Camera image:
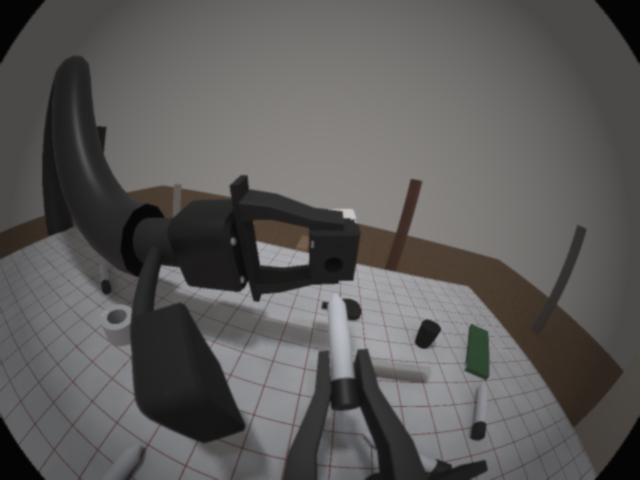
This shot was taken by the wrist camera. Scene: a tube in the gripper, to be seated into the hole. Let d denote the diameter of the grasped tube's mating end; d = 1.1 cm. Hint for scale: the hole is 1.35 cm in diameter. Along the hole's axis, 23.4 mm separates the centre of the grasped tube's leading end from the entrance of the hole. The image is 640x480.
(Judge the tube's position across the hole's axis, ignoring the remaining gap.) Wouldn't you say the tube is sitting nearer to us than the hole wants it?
No

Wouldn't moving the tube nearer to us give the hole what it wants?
Yes

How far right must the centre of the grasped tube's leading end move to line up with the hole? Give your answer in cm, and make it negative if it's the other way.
0.08

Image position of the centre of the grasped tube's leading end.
(335, 294)

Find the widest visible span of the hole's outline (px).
19

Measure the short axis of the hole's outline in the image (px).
15

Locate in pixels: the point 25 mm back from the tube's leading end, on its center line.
(338, 326)

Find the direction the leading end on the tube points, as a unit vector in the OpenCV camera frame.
[-0.02, -0.55, 0.83]

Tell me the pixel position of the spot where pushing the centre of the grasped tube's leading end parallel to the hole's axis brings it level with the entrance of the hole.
(332, 270)
